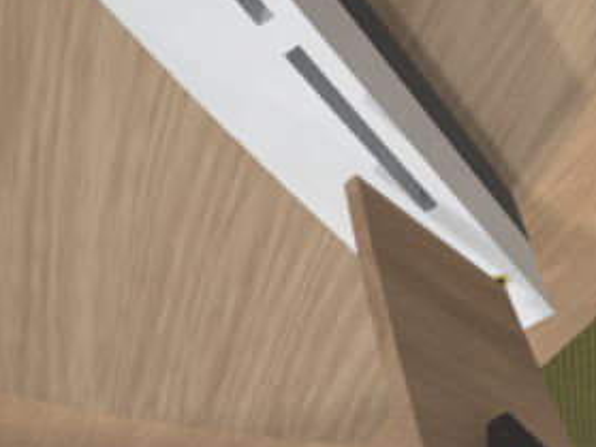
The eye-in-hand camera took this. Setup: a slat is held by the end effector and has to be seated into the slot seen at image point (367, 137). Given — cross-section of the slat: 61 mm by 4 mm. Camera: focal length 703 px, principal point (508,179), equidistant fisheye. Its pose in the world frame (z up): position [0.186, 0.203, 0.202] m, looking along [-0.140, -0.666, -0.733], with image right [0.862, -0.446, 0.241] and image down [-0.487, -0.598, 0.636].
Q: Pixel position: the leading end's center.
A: (432,240)
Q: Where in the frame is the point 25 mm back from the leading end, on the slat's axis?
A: (457,314)
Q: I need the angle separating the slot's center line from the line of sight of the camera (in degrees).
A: 37
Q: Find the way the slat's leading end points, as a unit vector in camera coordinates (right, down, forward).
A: [-0.30, -0.61, 0.73]
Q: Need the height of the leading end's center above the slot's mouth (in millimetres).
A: 14.8
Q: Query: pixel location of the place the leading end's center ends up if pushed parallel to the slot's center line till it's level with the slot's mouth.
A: (423,202)
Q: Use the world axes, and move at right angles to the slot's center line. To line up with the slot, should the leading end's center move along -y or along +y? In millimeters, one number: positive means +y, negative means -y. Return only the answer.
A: 27.0
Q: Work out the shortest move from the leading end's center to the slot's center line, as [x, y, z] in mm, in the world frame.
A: [0.4, 27.0, 0.0]
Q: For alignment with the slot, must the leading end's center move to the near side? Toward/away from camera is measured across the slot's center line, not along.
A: Yes
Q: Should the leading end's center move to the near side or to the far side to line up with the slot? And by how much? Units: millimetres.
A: 24.7 mm to the near side
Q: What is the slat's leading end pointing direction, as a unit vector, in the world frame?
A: [-0.06, 0.01, -1.00]
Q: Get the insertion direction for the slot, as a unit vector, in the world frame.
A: [0.00, 0.00, -1.00]
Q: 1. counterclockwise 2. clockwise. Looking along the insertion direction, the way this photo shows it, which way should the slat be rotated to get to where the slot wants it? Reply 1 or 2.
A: 2
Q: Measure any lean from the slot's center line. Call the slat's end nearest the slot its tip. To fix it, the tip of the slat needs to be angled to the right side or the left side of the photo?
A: It needs to be angled to the right side.
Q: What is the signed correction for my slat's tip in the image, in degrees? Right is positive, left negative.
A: 3°
